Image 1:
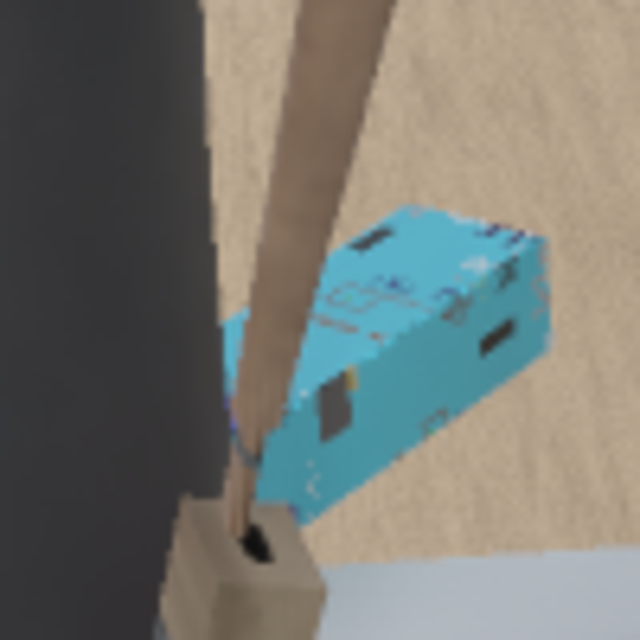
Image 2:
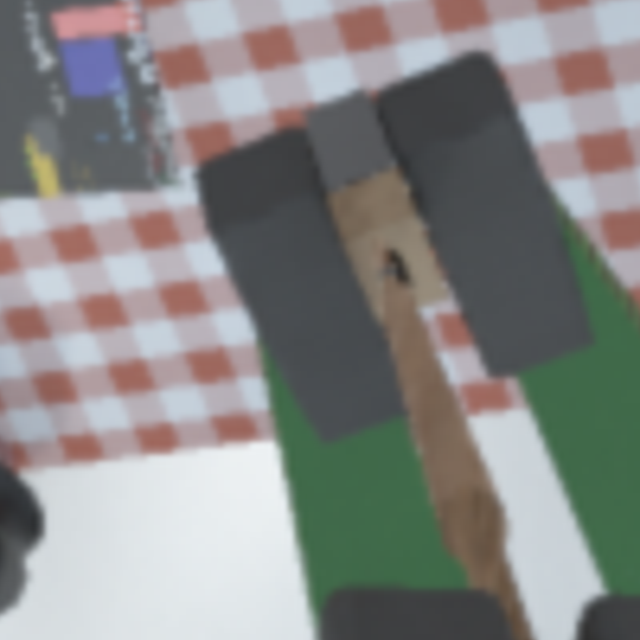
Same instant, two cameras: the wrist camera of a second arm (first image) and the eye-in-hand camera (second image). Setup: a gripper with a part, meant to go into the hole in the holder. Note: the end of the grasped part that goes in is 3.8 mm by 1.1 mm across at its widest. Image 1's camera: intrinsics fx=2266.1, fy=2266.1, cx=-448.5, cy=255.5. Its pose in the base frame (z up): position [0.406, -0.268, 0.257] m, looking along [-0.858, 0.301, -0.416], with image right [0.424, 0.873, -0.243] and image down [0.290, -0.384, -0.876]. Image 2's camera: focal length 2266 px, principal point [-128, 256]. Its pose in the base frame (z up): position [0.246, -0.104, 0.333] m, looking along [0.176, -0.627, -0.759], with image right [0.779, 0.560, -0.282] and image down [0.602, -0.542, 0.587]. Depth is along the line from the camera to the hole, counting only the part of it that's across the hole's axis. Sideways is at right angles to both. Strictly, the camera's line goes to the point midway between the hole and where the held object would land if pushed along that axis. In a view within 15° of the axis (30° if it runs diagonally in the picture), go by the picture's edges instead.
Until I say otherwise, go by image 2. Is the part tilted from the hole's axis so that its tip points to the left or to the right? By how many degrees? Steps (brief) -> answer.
Tip at [381, 256]
30 mm back along its center line: [455, 472]
If it were straight, that would be at [455, 472]
The difference has a component of 0.0 px to the right
At about 14.24 px/mm, that's 0.0 / 14.24 = 0.0 mm
Its back end leans asin(0.0 / 30) = 0° that way
Answer: 0 degrees

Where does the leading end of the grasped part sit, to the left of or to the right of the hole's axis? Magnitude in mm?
Left, 0.8 mm

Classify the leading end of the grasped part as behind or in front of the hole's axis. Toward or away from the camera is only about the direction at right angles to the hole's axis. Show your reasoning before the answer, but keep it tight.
Image 2: tip at [381, 256], hole at [397, 270]
Image 1: tip at [232, 519], hole at [253, 541]
Let g be the gap along the axis, d the offset away from image 2's camera, and s the offset to the right in image 2
s ≈ -0.8 mm
In image 2 it looks -1.6 mm out along the axis: 0.55 g + 0.83 d = -1.6
In image 1 it looks 1.0 mm out along the axis: 0.85 g - 0.5 d + 0.15 s = 1.0
Solving: g = 0.1 mm, d = -2.0 mm
Answer: In front

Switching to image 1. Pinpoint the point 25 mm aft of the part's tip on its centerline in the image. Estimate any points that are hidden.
[317, 132]

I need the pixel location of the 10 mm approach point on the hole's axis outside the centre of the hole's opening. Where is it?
[286, 393]

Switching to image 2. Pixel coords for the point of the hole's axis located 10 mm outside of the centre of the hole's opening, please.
[420, 336]

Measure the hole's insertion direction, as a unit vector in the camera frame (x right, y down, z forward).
[0.01, -0.52, 0.86]

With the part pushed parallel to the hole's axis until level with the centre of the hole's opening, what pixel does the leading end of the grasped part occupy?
[380, 255]

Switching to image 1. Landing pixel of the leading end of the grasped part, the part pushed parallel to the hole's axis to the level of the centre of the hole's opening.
[232, 521]
